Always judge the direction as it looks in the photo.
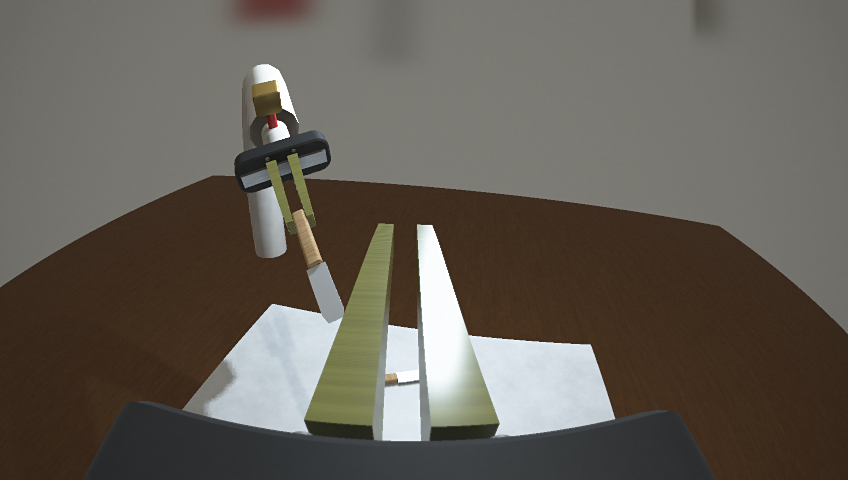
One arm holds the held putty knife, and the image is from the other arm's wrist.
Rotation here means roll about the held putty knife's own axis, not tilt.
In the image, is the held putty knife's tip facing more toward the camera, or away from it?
toward
